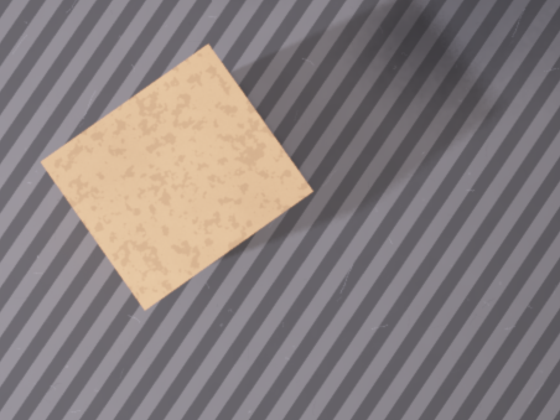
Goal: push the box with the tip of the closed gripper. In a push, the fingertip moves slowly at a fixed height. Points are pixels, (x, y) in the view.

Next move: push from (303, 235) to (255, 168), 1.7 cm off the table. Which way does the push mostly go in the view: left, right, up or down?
up

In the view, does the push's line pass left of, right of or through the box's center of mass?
Right of it

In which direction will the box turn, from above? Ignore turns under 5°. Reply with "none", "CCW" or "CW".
CCW
